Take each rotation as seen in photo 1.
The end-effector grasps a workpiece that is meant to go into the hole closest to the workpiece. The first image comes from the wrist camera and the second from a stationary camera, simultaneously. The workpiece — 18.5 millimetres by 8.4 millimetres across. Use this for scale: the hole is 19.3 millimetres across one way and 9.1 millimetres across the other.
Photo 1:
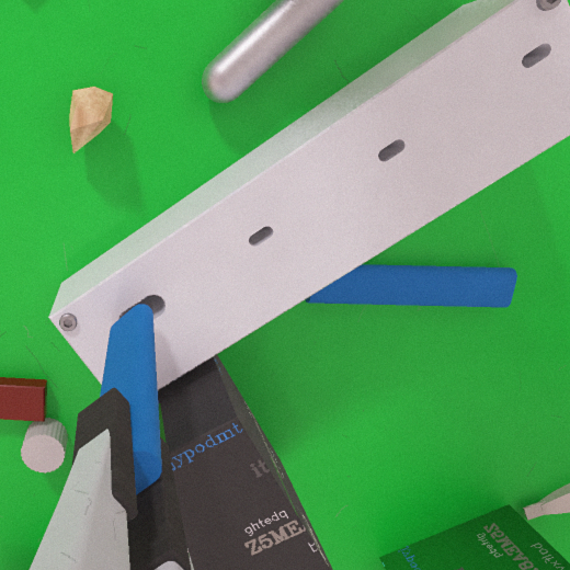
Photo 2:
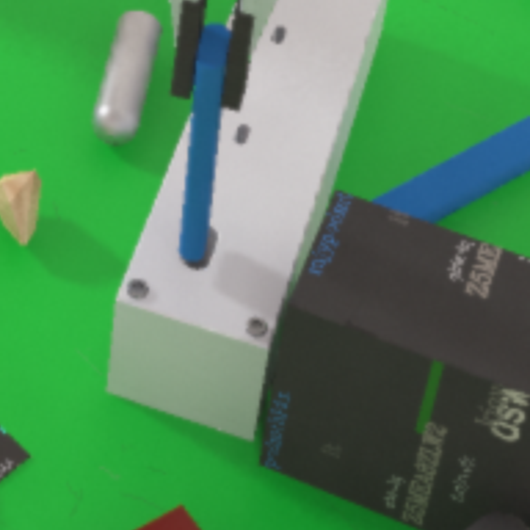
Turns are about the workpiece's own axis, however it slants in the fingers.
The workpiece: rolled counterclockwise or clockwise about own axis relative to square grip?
Counterclockwise

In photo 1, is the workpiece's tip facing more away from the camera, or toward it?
Away

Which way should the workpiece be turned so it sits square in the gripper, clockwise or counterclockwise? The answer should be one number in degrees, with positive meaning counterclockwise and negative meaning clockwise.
-3.3

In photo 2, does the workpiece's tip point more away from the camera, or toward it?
Away
